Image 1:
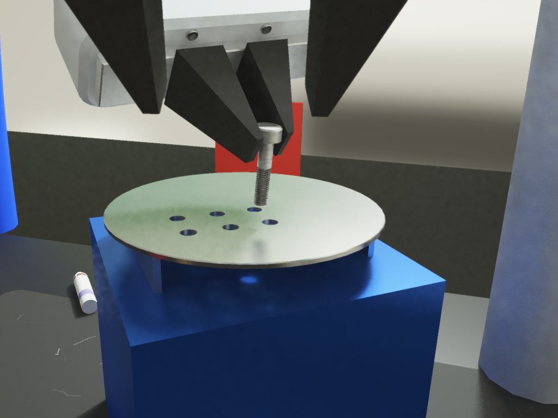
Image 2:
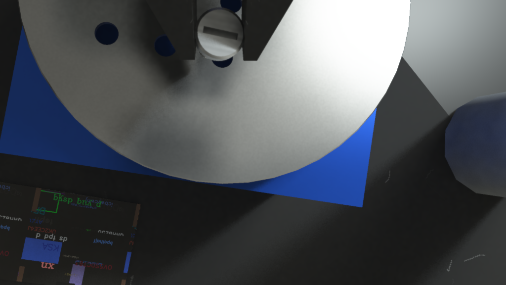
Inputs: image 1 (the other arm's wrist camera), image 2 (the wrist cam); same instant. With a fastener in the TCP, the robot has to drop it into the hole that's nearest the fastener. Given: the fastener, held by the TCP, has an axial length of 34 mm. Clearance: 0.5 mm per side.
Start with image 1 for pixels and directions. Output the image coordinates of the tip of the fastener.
(260, 203)
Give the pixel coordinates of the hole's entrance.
(270, 222)
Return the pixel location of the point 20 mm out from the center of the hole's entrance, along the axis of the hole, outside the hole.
(271, 177)
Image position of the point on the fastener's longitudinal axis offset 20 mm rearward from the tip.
(265, 158)
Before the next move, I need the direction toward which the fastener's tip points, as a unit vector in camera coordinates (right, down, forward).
[-0.11, 0.90, 0.41]
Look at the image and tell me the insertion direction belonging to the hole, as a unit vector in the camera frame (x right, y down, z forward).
[-0.03, 0.95, 0.32]
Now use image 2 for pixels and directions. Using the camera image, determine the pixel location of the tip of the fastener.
(208, 48)
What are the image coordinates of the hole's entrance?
(222, 56)
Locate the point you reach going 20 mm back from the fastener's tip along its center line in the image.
(214, 40)
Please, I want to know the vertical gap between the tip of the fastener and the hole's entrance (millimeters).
9.0
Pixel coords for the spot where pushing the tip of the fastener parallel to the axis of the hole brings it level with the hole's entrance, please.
(206, 55)
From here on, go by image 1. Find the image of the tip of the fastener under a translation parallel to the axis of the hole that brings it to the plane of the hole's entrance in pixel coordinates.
(260, 223)
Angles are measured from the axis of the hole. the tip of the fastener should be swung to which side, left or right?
right
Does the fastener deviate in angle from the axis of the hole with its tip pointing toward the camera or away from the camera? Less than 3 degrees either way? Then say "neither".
away
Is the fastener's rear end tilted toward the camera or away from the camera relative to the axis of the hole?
toward
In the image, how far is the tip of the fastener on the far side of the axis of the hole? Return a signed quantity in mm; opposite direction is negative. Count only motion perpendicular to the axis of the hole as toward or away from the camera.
-2.5
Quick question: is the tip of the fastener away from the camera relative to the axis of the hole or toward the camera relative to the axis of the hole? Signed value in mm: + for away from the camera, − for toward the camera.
-2.5
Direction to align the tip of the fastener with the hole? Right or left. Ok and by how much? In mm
4.3 mm right
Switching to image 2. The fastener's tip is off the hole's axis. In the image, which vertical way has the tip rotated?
Up
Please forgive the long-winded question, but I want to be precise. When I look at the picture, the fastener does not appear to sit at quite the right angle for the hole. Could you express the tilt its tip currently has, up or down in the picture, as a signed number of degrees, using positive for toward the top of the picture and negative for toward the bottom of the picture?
+7.4°
